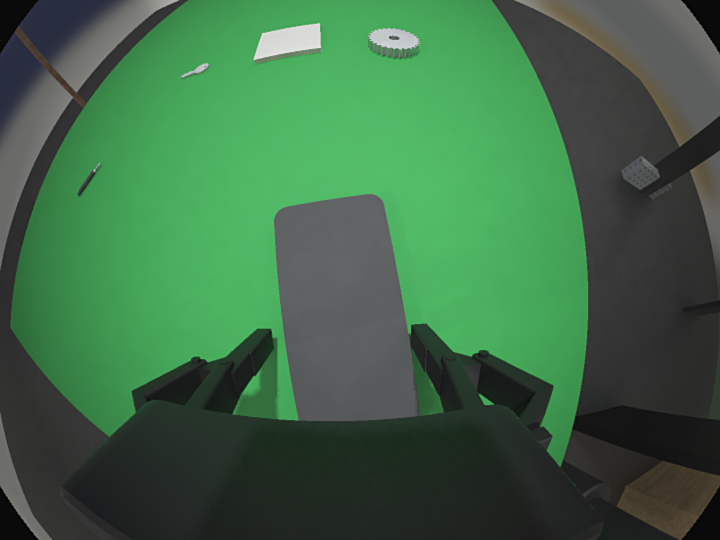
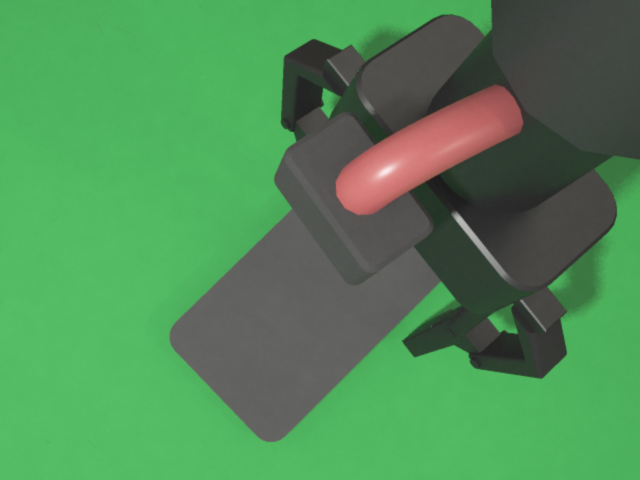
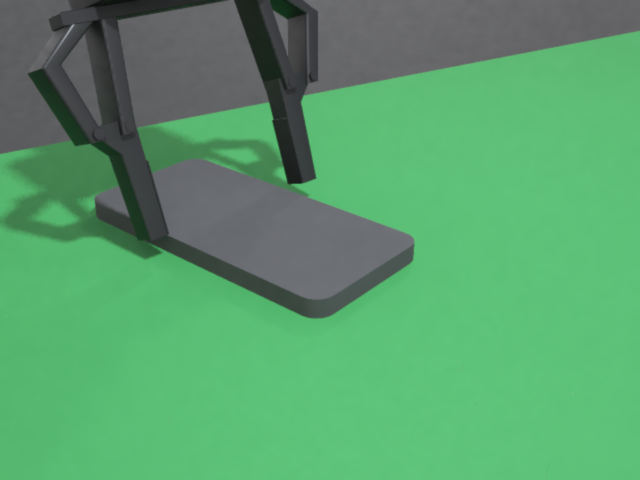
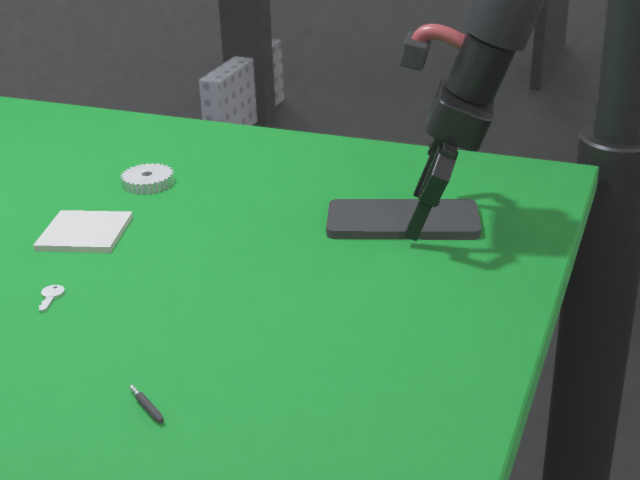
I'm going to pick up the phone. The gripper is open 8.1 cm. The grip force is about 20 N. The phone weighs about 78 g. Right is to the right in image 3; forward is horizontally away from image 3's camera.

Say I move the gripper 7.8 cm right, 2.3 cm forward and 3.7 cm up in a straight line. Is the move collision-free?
No
